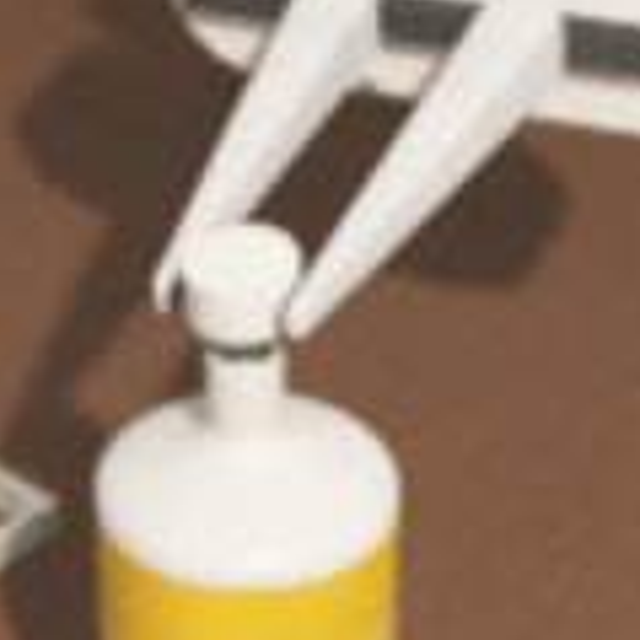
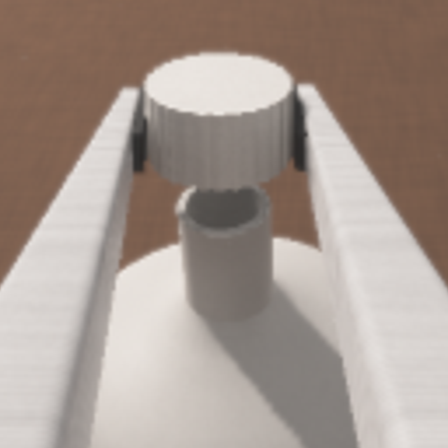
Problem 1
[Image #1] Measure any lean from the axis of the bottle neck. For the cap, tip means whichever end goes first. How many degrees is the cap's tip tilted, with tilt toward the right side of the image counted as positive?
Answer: 4°

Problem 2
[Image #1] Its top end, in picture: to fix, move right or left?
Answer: right

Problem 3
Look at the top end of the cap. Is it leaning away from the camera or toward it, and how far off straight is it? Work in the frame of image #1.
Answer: Toward the camera, 4 degrees

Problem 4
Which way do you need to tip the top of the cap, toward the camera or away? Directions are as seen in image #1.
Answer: away
